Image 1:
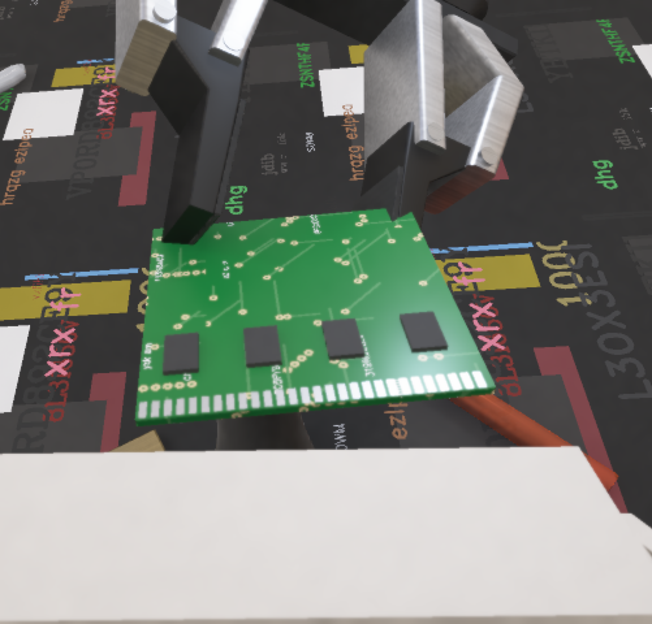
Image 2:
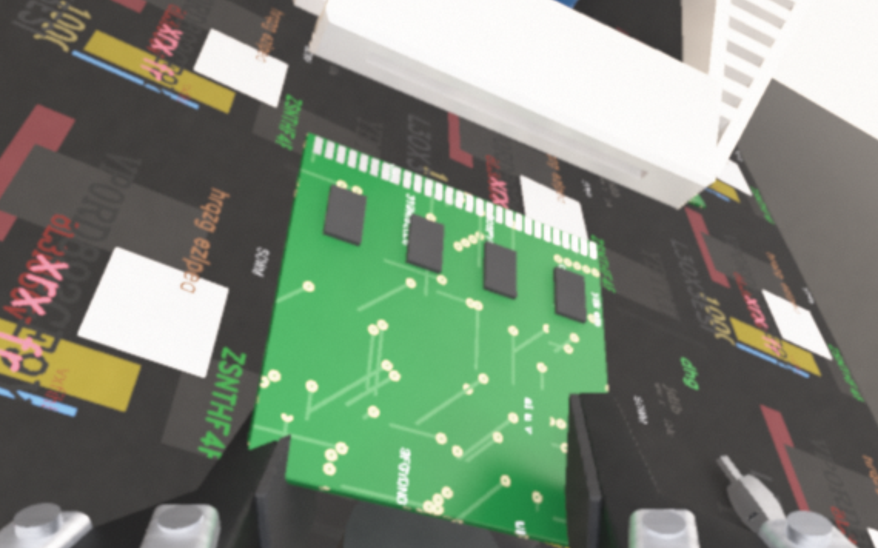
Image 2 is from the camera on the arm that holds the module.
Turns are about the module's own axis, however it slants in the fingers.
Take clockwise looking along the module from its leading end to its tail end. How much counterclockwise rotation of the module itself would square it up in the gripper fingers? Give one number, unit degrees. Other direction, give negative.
-28.7
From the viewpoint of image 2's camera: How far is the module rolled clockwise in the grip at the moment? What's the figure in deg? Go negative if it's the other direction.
28.7
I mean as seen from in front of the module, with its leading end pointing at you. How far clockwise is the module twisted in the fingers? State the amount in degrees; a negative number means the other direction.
-28.7
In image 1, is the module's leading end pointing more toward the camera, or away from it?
Toward
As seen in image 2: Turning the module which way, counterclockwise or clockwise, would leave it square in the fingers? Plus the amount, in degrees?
Counterclockwise, 28.7 degrees
